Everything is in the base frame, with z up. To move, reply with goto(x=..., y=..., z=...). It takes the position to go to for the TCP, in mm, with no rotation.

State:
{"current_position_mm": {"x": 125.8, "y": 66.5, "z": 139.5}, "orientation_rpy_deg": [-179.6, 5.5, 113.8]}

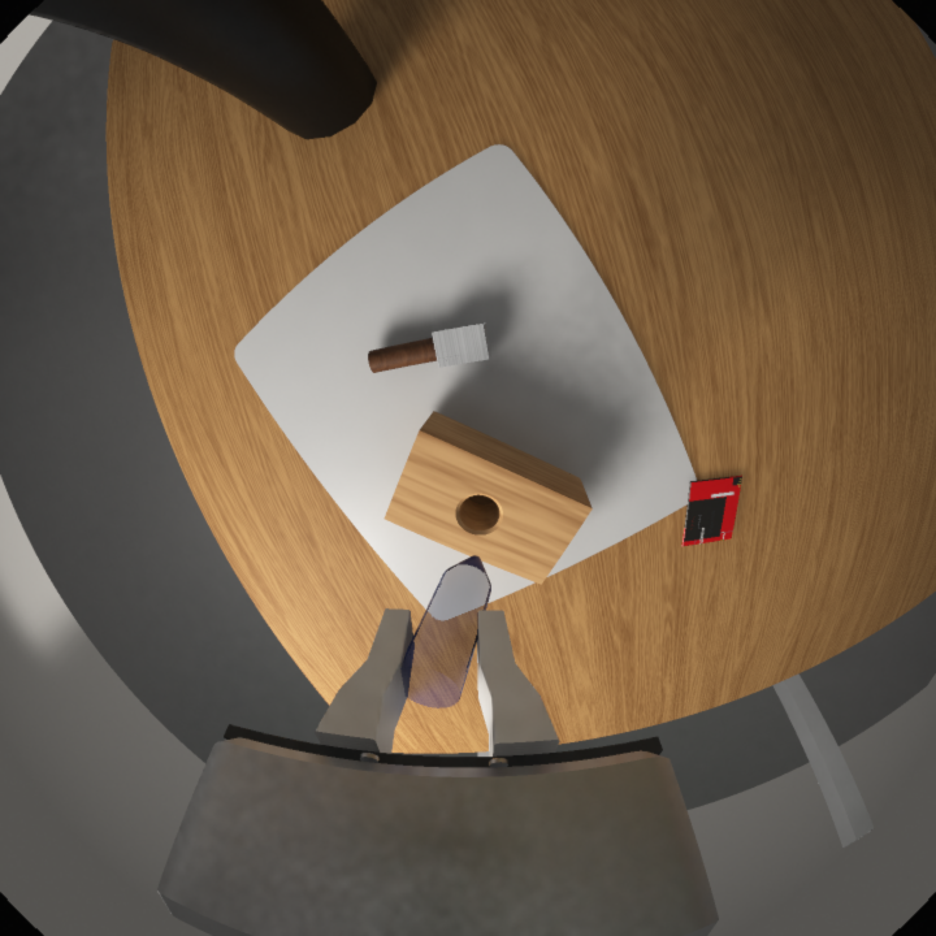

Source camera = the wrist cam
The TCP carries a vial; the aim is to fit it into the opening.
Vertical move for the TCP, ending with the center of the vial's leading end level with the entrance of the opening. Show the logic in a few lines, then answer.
Now at {"x": 125.8, "y": 66.5, "z": 139.5}
Move by {"x": 0.0, "y": 0.0, "z": -43.7}
x: 125.8 + 0.0 = 125.8
y: 66.5 + 0.0 = 66.5
z: 139.5 - 43.7 = 95.8
Final answer: goto(x=125.8, y=66.5, z=95.8)
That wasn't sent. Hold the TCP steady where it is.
goto(x=125.8, y=66.5, z=139.5)
